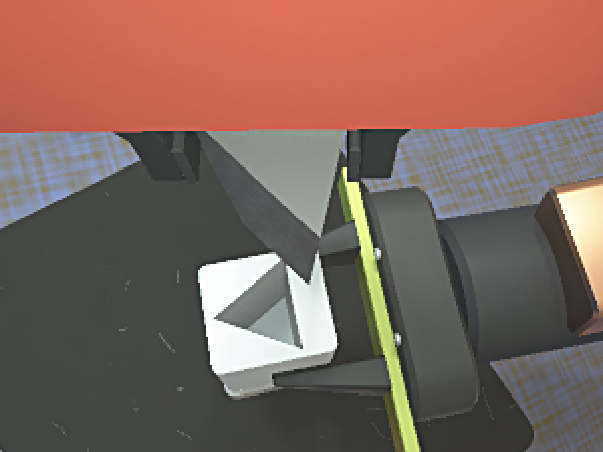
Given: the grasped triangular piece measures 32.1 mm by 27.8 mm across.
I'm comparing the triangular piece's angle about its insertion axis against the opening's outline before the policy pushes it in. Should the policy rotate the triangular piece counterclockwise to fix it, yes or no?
Yes.
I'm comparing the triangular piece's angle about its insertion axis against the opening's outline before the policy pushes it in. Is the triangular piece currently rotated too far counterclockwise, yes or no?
No.
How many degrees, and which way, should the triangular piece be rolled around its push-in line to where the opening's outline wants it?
25° counterclockwise.
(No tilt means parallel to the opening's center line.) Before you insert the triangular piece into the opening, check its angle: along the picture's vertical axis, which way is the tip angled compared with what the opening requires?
Up
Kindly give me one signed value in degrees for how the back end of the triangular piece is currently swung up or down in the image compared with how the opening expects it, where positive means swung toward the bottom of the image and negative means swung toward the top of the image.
+11°
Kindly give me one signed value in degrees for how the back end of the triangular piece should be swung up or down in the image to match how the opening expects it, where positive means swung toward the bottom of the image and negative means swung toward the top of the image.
-11°
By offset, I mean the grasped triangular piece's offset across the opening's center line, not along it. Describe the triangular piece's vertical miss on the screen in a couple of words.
Too far up
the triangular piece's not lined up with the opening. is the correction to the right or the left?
to the left
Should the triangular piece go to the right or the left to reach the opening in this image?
The left
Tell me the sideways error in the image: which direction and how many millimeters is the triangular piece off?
Right, 9.4 mm
